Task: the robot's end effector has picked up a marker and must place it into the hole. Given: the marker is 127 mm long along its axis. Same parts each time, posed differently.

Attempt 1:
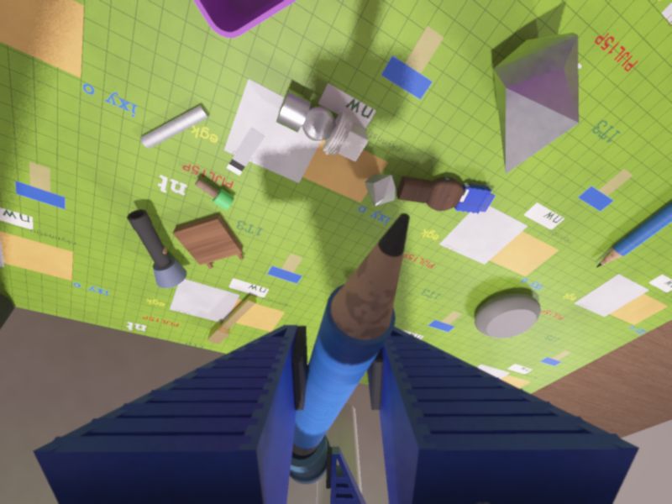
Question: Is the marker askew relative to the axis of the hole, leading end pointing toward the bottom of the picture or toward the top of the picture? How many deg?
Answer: 0 deg
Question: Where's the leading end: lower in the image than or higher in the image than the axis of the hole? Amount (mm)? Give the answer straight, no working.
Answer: lower, 1.0 mm

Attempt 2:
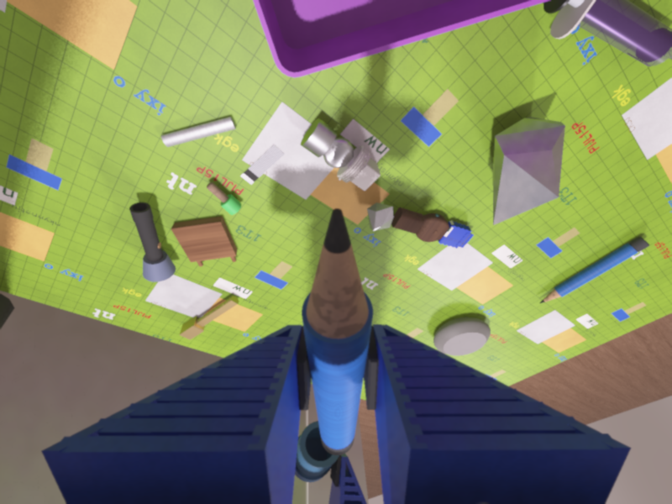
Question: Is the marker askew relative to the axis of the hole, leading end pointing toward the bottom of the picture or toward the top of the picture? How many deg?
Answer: 0 deg
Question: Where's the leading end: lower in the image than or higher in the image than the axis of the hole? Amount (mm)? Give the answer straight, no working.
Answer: lower, 4.3 mm

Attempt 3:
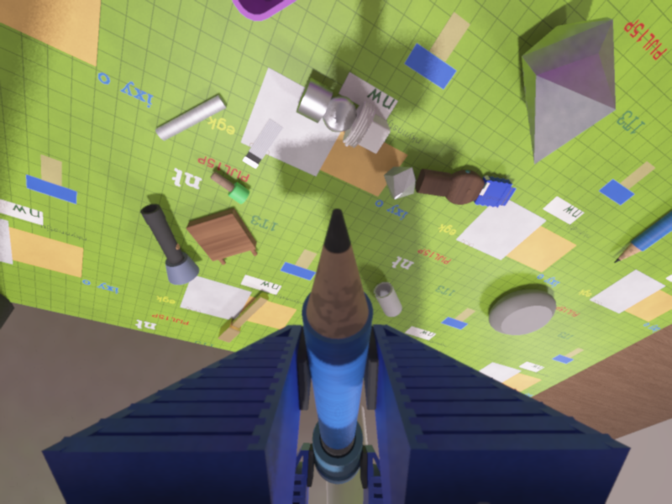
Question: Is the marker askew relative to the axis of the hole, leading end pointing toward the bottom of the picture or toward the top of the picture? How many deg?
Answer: 0 deg
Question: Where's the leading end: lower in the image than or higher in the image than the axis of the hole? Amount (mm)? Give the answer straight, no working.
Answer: 0.0 mm

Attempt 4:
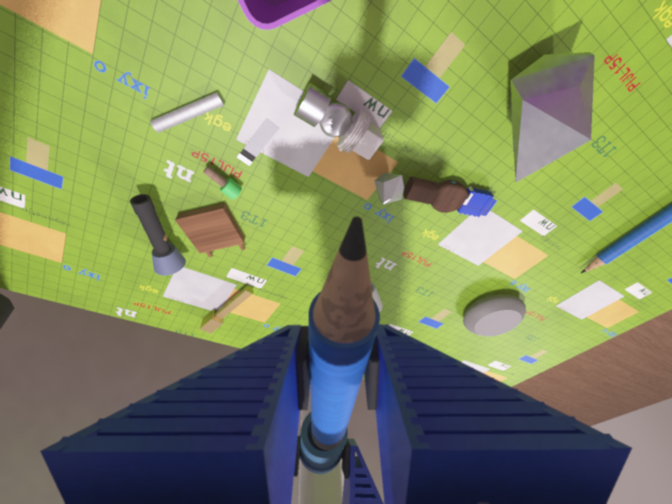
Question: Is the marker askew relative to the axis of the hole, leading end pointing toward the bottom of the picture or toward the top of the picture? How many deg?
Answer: 0 deg
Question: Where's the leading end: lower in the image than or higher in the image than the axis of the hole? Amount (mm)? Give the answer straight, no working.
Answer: lower, 2.4 mm

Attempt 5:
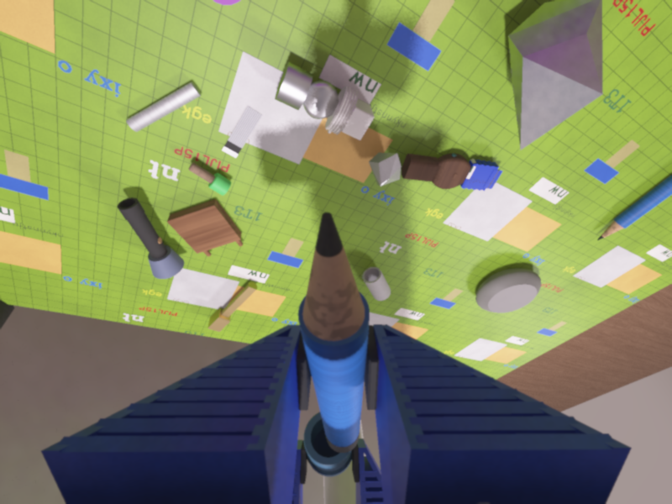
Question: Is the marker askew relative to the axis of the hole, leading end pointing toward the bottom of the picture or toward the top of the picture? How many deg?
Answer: down, 3 deg
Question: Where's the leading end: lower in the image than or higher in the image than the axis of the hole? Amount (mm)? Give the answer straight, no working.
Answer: higher, 0.3 mm

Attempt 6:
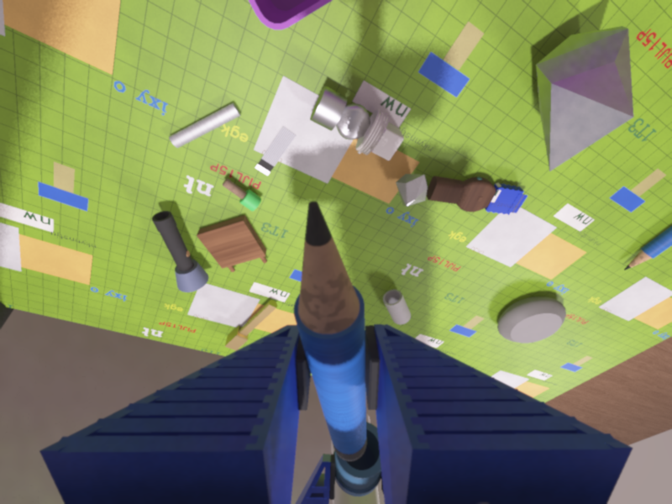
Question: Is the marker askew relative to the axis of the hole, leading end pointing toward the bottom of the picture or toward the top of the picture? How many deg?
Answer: 0 deg
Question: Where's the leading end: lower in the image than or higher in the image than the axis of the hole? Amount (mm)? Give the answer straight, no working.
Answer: higher, 2.1 mm

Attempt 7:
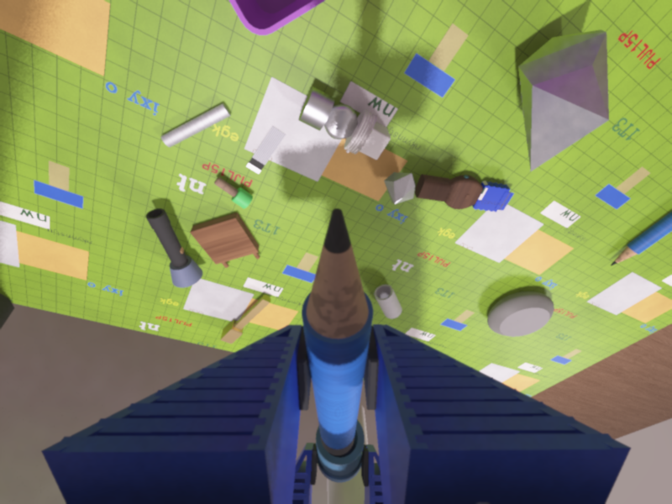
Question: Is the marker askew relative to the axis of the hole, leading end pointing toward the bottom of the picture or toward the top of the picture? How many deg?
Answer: 0 deg
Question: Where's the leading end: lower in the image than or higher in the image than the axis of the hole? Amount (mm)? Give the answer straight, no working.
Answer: lower, 1.4 mm

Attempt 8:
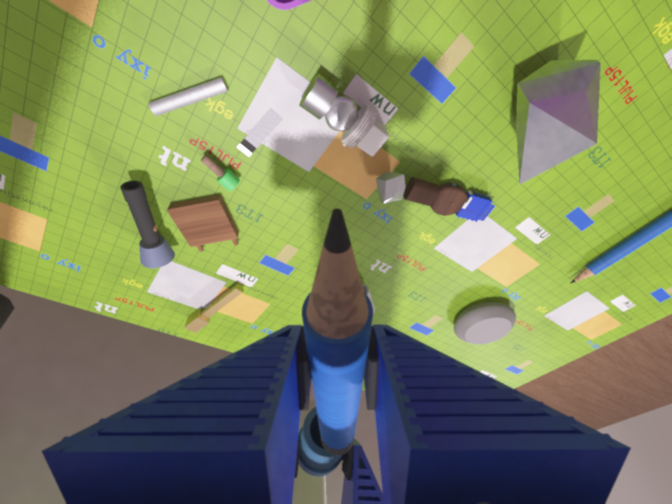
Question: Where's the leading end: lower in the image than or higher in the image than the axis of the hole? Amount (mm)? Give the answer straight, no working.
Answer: lower, 3.2 mm
